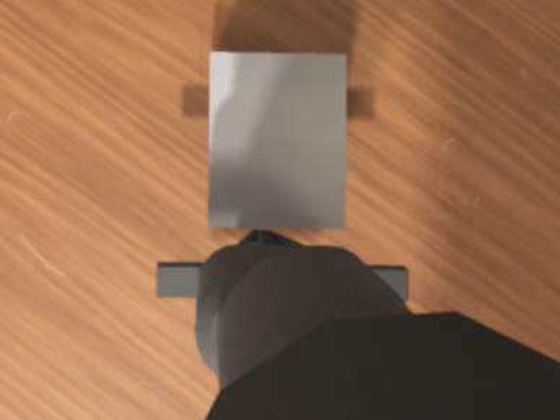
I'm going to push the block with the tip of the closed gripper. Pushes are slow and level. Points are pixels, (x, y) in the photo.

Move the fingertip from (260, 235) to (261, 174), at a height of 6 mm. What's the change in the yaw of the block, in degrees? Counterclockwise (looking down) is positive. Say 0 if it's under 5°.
0
